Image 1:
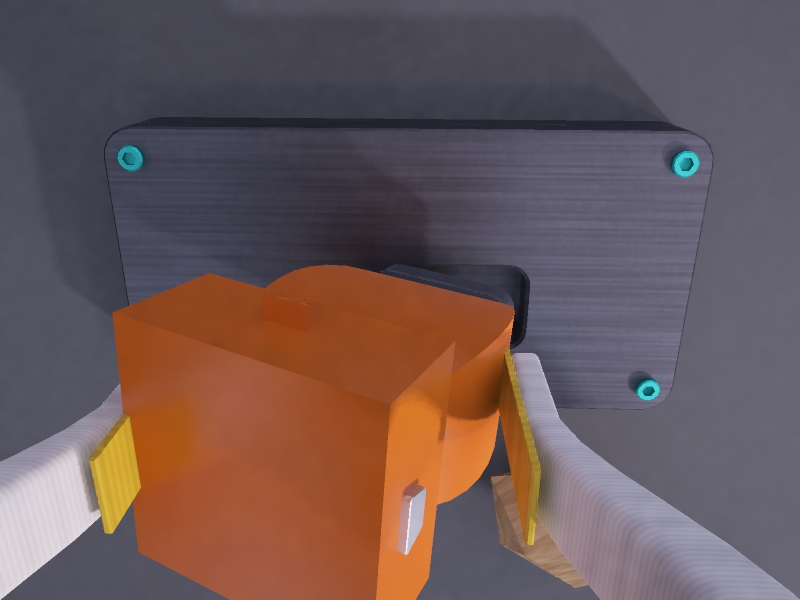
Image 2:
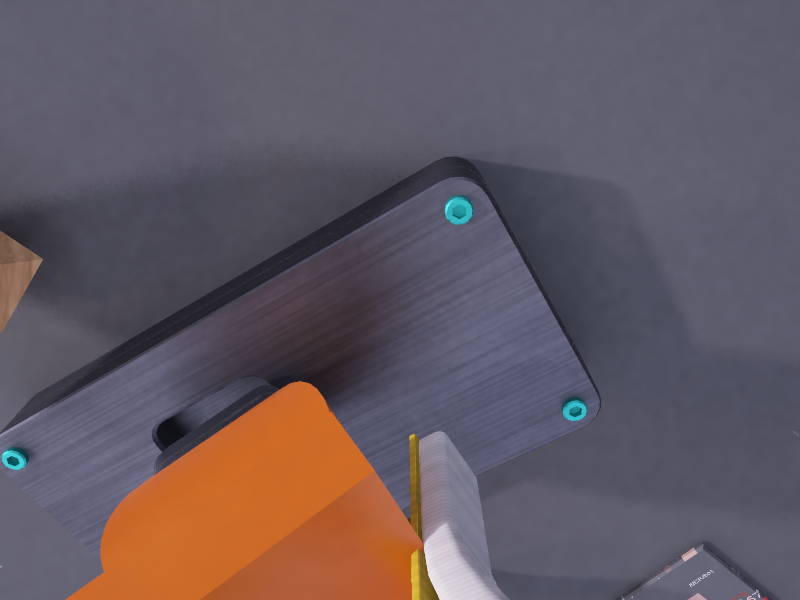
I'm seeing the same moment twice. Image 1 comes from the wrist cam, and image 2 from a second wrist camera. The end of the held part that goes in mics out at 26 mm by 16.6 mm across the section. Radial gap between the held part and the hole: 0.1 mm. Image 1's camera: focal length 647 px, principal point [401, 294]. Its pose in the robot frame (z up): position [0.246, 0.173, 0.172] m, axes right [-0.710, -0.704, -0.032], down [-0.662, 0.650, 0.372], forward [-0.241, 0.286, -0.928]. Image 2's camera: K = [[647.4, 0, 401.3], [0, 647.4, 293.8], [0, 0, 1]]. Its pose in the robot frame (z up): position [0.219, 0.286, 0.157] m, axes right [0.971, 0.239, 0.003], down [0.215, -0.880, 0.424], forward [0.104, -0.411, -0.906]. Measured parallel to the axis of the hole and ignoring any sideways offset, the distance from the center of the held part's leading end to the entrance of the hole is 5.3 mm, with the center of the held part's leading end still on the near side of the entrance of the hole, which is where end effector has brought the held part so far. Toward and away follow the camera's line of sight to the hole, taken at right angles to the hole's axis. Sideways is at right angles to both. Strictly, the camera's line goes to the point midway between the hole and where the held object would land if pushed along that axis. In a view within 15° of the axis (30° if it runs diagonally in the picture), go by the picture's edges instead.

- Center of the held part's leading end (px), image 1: [446, 314]
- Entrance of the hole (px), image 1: [457, 308]
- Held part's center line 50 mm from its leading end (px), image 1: [288, 450]
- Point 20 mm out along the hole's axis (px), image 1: [463, 355]
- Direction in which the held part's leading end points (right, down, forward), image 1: [0.45, -0.31, 0.84]
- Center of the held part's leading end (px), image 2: [234, 449]
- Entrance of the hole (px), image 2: [228, 433]
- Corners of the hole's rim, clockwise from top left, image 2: [147, 431], [257, 371], [309, 435], [201, 489]
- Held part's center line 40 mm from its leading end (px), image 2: [277, 580]
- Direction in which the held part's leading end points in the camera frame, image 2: [-0.37, -0.21, 0.90]
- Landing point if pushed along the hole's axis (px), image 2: [240, 431]
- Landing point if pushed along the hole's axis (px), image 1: [445, 303]
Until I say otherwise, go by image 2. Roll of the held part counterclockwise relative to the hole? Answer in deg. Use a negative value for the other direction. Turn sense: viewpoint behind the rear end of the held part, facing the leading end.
-4
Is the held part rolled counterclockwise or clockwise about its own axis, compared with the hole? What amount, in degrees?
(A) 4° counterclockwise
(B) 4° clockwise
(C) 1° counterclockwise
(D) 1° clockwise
B
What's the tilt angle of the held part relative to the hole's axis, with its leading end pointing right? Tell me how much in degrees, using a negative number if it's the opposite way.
-16
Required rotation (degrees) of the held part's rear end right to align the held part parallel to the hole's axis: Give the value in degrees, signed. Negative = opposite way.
-16
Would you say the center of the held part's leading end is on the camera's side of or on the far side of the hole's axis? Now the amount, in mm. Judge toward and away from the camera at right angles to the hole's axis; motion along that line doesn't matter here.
Camera's side, 1.4 mm
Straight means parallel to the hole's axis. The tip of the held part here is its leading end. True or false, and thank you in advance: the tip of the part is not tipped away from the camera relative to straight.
False
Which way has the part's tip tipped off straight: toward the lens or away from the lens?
Away from the lens, by 19°.
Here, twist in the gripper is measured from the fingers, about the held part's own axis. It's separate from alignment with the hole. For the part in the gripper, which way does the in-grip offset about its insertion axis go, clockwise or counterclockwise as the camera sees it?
clockwise
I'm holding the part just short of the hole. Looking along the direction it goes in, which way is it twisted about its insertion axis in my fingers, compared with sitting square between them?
Clockwise
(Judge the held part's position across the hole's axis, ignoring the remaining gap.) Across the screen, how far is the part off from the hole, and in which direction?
2.1 mm to the right
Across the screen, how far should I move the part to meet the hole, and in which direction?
2.1 mm to the left
